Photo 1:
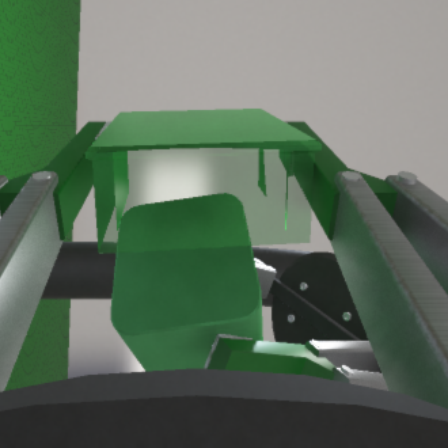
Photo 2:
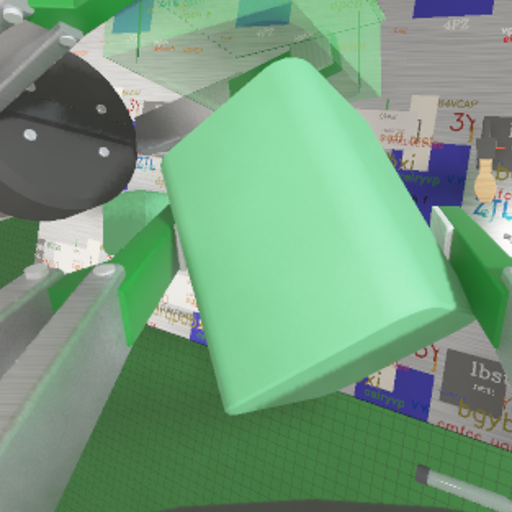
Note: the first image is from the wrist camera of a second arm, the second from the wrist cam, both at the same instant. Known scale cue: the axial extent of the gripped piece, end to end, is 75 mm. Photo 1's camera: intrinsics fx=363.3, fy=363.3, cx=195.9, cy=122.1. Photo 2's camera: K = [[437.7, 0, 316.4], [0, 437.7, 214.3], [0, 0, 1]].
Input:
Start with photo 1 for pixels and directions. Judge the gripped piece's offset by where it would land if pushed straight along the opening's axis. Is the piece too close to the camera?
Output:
No.
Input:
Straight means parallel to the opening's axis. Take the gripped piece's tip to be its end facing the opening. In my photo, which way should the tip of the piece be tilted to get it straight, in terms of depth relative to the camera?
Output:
Away from the camera
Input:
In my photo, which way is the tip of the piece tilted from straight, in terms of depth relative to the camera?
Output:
Toward the camera
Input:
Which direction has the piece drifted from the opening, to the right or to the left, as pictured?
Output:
It has drifted to the left.
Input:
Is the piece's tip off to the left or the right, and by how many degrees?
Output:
The left, 8°
